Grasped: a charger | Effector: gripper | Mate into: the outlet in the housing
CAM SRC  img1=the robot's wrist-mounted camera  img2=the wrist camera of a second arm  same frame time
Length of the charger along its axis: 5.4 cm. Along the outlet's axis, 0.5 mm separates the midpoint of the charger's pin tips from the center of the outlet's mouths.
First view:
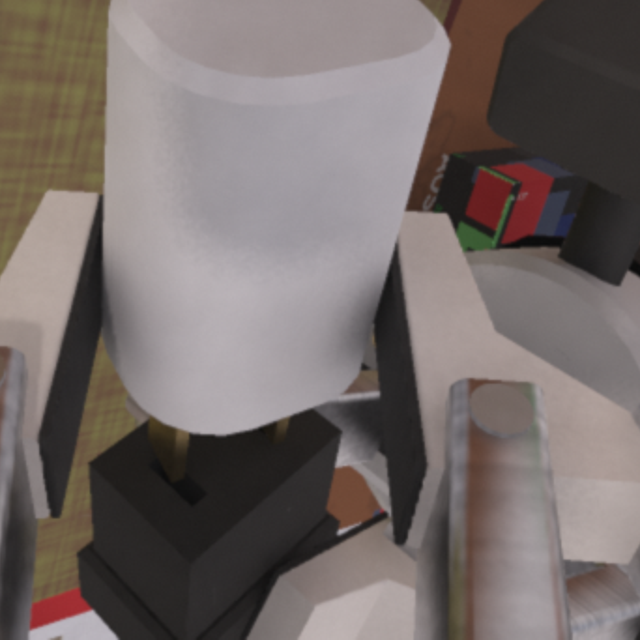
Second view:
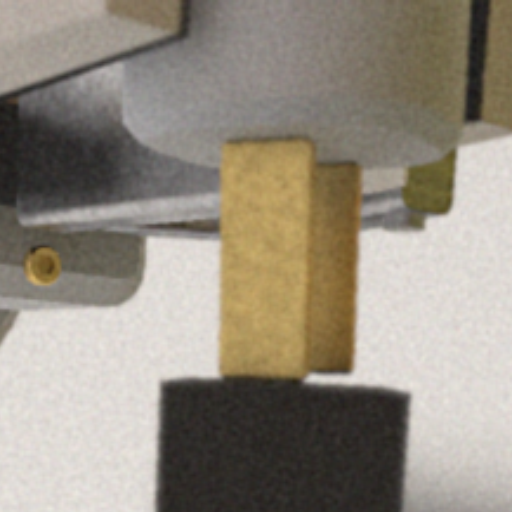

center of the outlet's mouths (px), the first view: (218, 446)
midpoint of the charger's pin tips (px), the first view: (216, 441)
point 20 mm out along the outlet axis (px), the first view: (227, 322)
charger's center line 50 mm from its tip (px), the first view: (274, 54)
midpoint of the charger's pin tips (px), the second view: (290, 377)
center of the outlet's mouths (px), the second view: (285, 383)
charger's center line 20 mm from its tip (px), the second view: (298, 96)
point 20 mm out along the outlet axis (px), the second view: (301, 105)
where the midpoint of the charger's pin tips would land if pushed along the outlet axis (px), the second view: (290, 383)
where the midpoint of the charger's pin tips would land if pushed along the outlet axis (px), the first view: (215, 444)

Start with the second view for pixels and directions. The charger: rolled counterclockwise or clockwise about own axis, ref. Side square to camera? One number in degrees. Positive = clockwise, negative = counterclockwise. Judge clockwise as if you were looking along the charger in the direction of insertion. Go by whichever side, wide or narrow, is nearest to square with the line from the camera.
17

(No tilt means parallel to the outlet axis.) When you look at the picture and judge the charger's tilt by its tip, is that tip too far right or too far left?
The tip is too far right.

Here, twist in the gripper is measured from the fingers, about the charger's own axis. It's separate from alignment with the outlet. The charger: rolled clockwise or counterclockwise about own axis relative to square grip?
counterclockwise

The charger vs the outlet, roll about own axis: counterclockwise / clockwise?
clockwise

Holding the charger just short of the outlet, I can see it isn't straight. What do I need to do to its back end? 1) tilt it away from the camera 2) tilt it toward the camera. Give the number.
1

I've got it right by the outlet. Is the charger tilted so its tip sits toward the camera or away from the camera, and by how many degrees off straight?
Tip away from the camera, 2°
